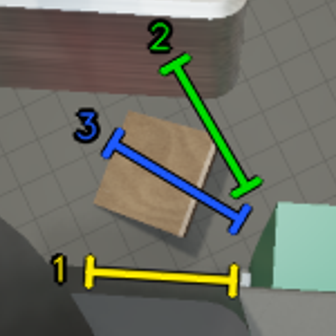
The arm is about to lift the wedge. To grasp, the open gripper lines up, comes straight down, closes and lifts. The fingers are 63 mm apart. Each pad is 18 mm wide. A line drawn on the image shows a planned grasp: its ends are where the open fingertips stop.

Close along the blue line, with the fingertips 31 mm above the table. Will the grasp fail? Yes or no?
Yes
